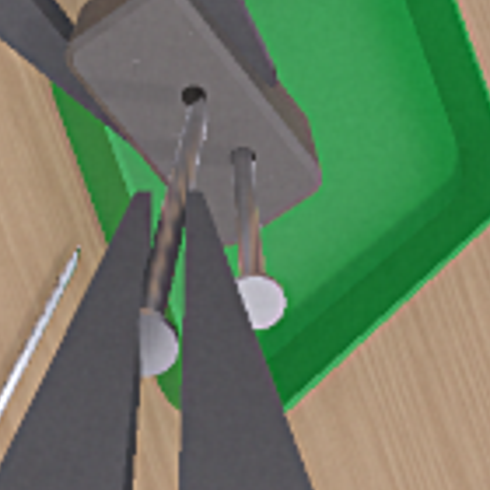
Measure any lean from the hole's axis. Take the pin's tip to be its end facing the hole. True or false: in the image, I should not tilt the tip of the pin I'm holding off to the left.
False

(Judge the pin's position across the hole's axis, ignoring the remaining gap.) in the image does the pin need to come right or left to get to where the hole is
left

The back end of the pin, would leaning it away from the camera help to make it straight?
No
